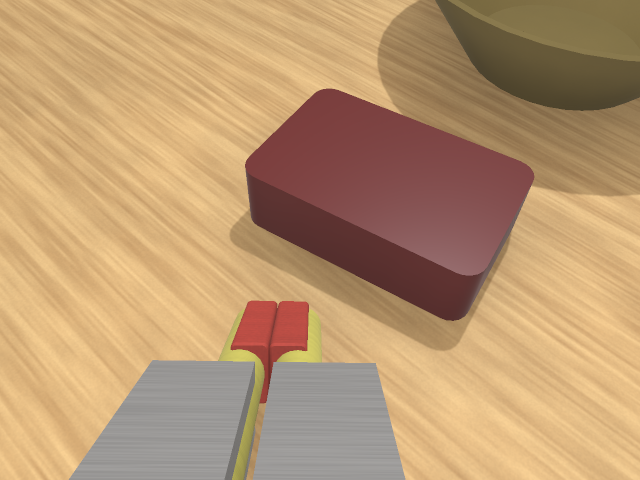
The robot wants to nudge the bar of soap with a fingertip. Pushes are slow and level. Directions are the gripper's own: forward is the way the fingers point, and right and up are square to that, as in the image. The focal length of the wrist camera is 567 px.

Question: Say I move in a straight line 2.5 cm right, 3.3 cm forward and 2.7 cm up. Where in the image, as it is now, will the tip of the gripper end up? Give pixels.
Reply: [357, 216]

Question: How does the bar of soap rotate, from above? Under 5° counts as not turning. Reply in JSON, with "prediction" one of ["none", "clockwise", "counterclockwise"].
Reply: {"prediction": "none"}

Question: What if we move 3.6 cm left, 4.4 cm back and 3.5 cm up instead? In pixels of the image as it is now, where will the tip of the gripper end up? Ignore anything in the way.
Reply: [85, 235]
